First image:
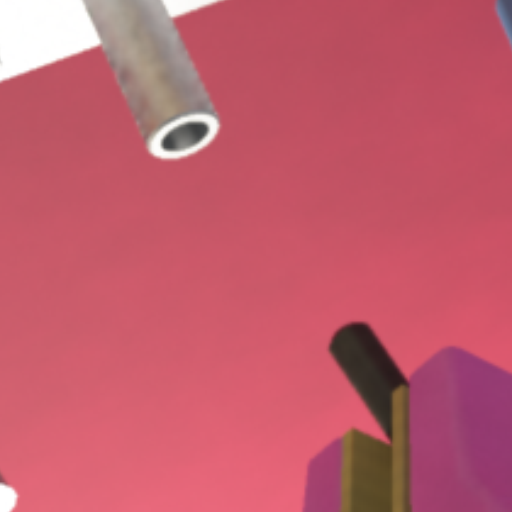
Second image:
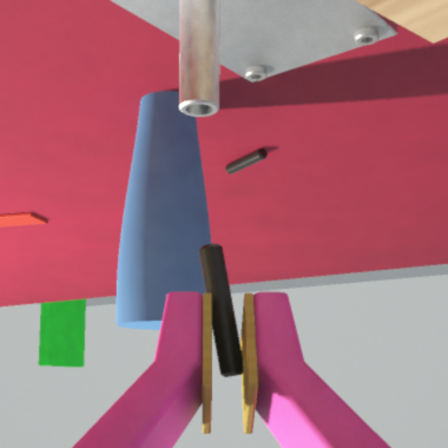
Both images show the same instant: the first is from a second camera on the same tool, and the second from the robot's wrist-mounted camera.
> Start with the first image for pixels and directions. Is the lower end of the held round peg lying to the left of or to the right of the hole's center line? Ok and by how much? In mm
right, 6.5 mm

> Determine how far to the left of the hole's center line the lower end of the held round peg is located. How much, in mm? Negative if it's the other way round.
-6.5

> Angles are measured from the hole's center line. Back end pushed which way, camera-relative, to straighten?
Away from the camera.

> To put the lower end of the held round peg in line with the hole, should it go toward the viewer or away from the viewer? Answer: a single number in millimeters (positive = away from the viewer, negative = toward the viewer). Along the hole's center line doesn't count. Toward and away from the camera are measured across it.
-3.6

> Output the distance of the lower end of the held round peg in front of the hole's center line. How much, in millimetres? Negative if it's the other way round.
-3.6

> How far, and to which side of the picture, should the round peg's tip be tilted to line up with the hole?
8° to the right

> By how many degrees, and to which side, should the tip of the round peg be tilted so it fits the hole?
8° to the right

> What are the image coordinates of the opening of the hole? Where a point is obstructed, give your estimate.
(185, 136)

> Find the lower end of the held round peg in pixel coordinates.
(345, 333)

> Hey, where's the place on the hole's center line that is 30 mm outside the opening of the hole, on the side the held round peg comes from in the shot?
(294, 371)

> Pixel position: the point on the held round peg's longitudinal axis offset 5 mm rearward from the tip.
(369, 368)

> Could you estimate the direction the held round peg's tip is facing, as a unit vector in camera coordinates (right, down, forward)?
[-0.52, -0.75, 0.41]

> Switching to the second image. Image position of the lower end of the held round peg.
(209, 245)

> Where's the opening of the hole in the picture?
(199, 109)

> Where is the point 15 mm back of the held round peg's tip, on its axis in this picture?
(222, 315)

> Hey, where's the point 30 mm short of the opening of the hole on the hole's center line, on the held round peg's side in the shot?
(198, 251)

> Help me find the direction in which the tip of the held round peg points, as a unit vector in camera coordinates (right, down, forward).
[-0.17, -0.97, 0.15]

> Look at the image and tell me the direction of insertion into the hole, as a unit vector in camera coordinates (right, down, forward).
[0.00, -0.99, 0.15]

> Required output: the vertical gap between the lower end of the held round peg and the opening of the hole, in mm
27.3 mm

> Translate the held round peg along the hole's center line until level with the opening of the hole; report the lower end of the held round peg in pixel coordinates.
(210, 122)

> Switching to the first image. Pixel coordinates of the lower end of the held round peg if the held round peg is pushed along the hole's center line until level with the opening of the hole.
(245, 126)

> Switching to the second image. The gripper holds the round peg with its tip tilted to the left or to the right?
The tip is tilted to the left.
